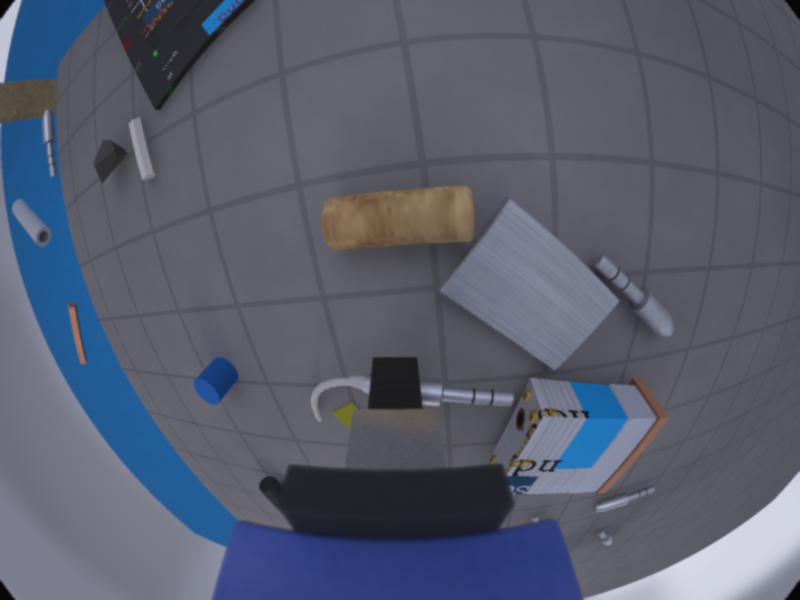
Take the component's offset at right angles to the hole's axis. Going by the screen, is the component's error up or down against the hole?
The error is up on the screen.
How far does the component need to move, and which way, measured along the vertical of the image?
8.2 mm toward the bottom
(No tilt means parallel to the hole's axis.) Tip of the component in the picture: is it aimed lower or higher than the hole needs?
higher
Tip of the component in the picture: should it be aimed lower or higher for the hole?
lower
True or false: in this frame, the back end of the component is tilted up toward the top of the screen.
False
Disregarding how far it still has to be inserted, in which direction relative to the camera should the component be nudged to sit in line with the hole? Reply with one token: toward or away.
away
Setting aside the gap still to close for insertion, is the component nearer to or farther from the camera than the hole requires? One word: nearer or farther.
nearer
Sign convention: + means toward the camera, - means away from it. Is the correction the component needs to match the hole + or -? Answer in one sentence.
The correction is -.
